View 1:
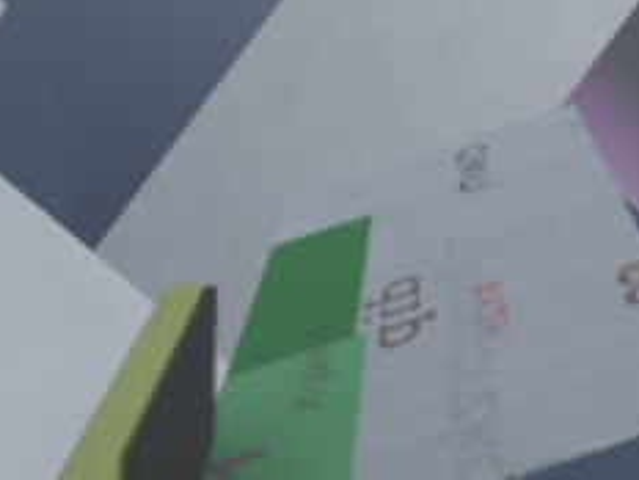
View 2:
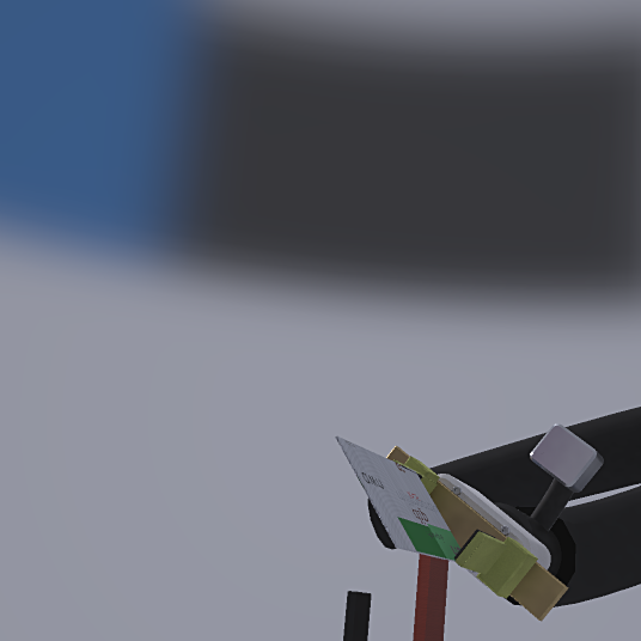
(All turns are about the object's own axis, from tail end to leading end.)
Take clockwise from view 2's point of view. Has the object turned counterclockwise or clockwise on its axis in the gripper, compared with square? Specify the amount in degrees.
19° clockwise
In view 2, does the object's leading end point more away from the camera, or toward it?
toward
